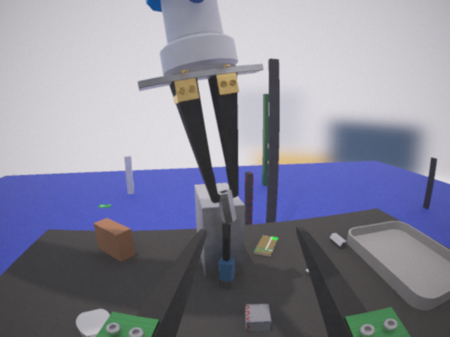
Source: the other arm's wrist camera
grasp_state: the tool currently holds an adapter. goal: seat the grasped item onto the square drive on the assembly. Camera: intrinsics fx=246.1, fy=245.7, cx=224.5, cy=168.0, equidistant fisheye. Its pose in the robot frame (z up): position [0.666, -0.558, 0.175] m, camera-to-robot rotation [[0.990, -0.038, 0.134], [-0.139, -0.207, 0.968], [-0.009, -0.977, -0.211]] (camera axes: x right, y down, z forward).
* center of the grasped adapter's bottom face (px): [229, 220]
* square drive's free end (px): [226, 222]
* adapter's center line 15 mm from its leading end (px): [226, 205]
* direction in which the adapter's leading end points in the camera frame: [0.17, 0.95, 0.24]
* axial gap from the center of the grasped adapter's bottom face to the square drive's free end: 3 mm
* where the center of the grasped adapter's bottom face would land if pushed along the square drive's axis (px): [229, 222]
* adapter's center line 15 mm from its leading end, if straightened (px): [229, 205]
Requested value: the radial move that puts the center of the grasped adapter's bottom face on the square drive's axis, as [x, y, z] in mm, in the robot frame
[-2.5, 2.5, 0.0]
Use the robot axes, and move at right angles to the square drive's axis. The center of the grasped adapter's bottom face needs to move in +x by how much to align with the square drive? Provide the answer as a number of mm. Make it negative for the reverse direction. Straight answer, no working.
-2
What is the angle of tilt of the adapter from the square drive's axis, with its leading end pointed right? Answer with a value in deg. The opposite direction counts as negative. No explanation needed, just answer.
9
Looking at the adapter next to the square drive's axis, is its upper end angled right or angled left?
left
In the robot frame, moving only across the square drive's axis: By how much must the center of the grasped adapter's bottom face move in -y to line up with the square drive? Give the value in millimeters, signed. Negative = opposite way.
-2
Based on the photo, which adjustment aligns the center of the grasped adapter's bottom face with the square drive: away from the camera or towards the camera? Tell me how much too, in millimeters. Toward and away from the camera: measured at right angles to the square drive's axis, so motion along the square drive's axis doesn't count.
Can't tell exactly from this view: somewhere between 1 mm towards and 9 mm away. A closer look or another angle would help.
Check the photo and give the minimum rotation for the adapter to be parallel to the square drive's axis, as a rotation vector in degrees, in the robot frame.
[-1, 10, 0]
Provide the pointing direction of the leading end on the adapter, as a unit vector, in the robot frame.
[0.17, 0.01, -0.99]
